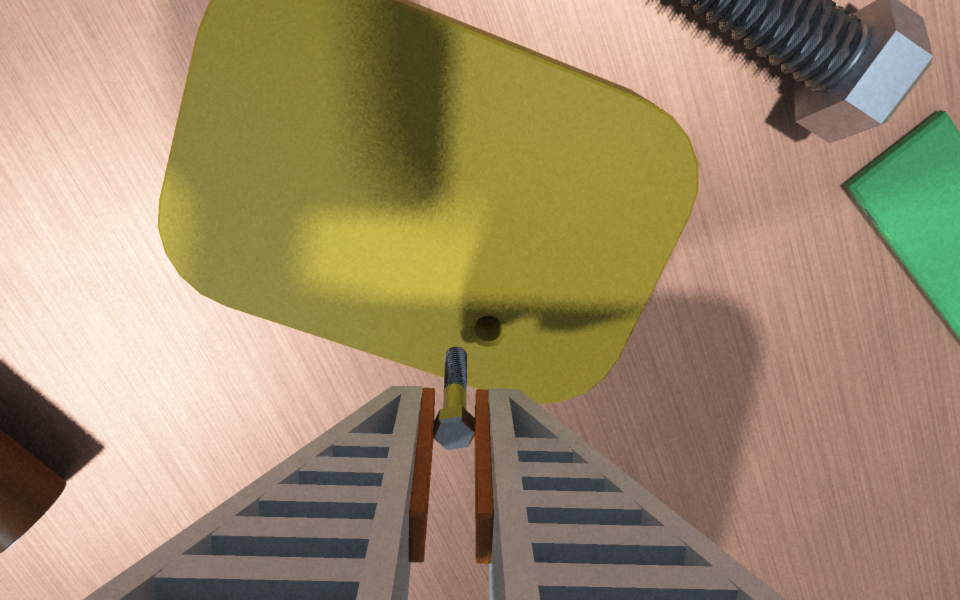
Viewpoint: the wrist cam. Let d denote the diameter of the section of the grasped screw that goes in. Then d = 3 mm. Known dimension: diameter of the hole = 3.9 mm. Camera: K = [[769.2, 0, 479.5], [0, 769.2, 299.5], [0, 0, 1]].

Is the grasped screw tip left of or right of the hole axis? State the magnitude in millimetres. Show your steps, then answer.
Tip at (456, 354), hole at (488, 330)
Gap along the axis ≈ 3.4 mm
Pushed straight in, it lands at (456, 344)
Its miss has a component of 31.9 px left
Scale that way ≈ 7.18 px/mm
Offset = 31.9 / 7.18 = 4.4 mm
Answer: left, 4.4 mm

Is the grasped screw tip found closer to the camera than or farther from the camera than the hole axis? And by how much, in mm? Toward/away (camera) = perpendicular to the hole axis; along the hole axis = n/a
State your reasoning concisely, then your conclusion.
Tip at (456, 354), hole at (488, 330)
Gap along the axis ≈ 3.4 mm
Pushed straight in, it lands at (456, 344)
Its miss has a component of 13.4 px farther from the camera
Scale that way ≈ 6.49 px/mm
Offset = 13.4 / 6.49 = 2.1 mm
Answer: farther, 2.1 mm

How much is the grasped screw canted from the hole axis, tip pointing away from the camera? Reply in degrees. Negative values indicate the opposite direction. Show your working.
If it were straight, the grasped screw would be seen about 27° from end-on
It's seen about 34° from end-on
Its rear end leans 34 - 27 = 7° farther from the camera, so its tip points closer to the camera
Answer: -7

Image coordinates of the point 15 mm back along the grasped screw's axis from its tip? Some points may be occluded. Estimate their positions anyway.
(454, 425)

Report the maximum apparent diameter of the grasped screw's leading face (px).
22 px

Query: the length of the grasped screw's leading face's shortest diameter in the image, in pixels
18 px

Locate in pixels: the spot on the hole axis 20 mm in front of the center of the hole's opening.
(492, 403)

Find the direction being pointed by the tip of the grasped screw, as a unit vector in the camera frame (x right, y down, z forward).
[-0.01, -0.50, 0.87]

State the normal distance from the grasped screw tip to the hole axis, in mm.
4.9 mm
